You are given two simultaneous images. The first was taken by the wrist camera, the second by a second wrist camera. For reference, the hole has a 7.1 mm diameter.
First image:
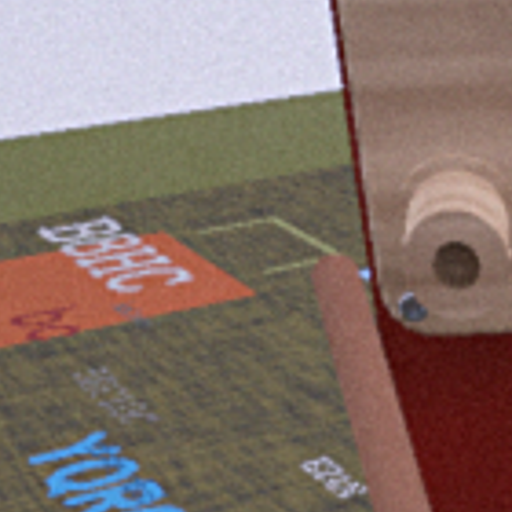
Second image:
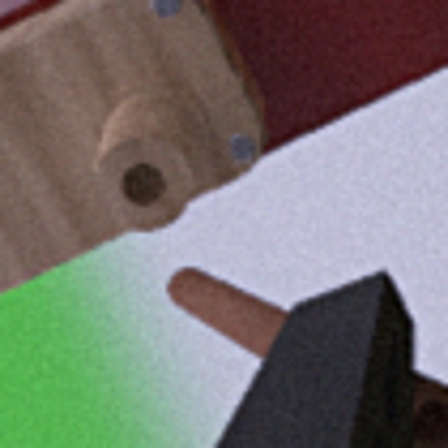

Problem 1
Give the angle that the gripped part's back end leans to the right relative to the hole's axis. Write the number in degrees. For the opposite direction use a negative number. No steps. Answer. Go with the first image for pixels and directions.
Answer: 15
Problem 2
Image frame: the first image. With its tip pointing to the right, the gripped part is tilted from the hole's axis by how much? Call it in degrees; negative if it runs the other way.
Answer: -15
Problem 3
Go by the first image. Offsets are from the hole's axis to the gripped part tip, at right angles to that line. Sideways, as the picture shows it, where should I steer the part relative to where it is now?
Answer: Further right
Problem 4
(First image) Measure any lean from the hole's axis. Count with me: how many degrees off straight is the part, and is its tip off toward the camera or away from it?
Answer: 15 degrees, toward the camera.
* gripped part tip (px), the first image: [335, 275]
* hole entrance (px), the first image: [456, 265]
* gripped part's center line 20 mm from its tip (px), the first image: [359, 359]
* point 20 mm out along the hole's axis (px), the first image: [454, 308]
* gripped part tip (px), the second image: [188, 288]
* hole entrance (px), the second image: [143, 185]
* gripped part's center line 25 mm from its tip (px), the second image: [216, 303]
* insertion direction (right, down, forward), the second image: [-0.03, -0.28, 0.96]
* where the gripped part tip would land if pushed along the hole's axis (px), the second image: [189, 277]
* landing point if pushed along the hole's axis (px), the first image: [337, 267]
